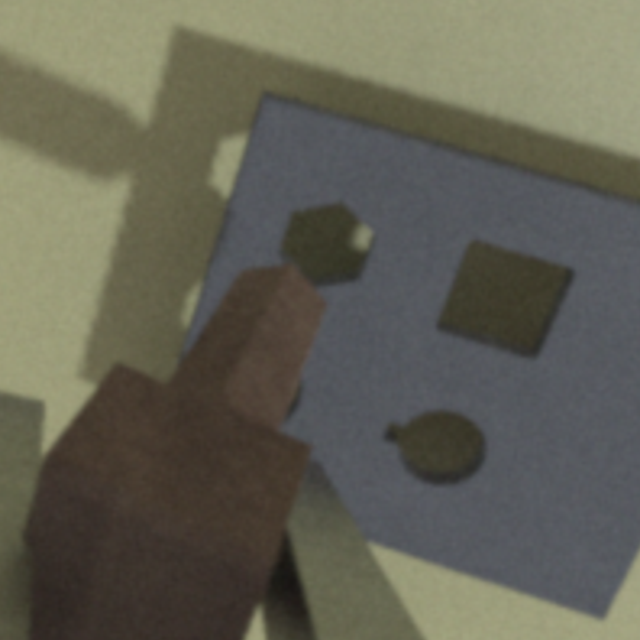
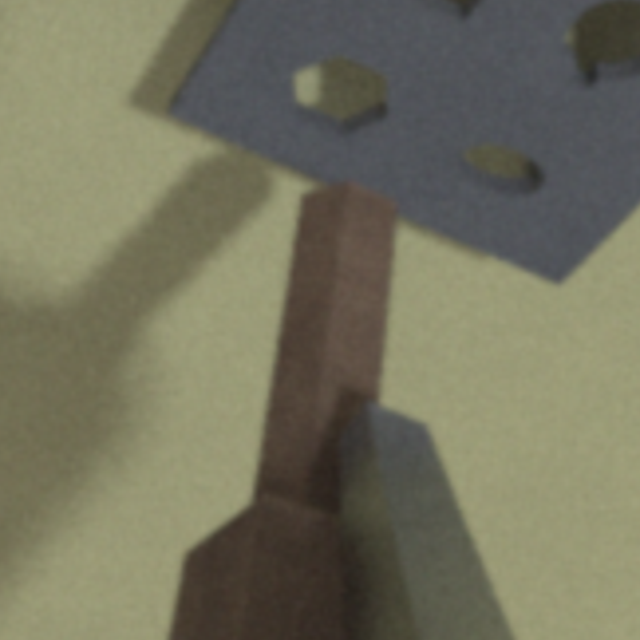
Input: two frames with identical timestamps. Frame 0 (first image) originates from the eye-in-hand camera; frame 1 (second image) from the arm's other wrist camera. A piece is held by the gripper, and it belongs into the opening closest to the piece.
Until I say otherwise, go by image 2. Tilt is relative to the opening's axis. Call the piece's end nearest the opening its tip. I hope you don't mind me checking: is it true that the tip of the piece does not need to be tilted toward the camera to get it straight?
Yes

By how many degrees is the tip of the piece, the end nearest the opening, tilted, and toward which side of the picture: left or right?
5° to the right

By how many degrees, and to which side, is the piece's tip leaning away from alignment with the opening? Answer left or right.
5 degrees, right

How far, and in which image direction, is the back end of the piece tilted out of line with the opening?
5° to the left

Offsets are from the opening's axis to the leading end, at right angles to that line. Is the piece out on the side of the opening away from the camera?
Yes

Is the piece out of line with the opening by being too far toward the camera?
No

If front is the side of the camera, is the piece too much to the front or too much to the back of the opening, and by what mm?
Too much to the back, 6.9 mm.

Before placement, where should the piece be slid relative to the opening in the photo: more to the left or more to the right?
It should be slid more to the left.

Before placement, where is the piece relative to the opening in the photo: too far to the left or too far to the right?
It's too far to the right.

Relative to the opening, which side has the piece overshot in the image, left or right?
Right
